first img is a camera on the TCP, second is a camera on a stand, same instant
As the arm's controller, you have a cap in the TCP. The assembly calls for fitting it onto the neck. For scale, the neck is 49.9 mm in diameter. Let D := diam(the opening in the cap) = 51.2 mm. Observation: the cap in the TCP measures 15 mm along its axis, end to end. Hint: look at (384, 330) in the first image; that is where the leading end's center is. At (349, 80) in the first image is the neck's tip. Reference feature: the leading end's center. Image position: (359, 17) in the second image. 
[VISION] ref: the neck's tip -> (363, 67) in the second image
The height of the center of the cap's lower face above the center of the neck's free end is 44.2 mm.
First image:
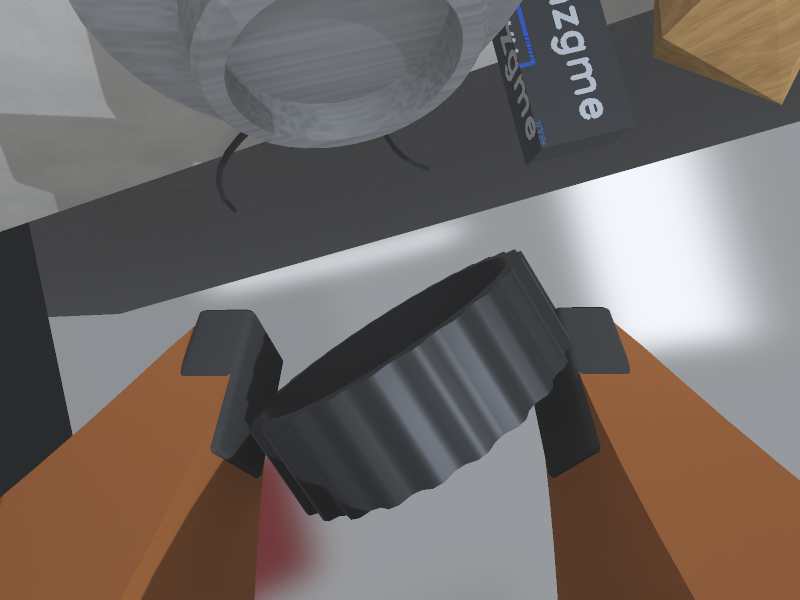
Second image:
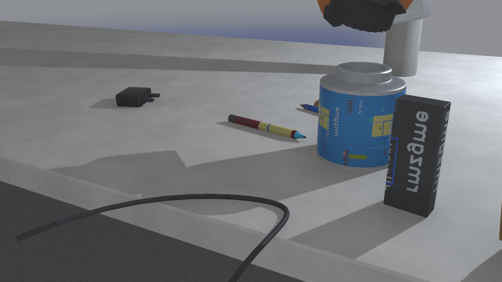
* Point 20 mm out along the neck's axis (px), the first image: (376, 189)
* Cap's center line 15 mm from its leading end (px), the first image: (426, 395)
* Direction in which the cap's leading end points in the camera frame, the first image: [-0.53, -0.84, -0.08]
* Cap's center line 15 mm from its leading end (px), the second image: (364, 1)
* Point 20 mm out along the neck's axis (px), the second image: (365, 45)
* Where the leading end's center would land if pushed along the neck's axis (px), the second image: (355, 67)
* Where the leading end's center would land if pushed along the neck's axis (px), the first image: (329, 108)

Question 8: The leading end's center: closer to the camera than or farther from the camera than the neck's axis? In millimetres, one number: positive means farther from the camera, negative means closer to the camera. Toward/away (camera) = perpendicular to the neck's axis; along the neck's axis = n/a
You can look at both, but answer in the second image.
-4.3

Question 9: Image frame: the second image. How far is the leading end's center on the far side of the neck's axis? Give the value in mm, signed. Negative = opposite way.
-4.3

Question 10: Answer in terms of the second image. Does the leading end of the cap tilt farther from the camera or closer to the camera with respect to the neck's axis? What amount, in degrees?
Farther, 14 deg

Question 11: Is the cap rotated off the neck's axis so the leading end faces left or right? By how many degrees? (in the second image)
Left, 14 deg
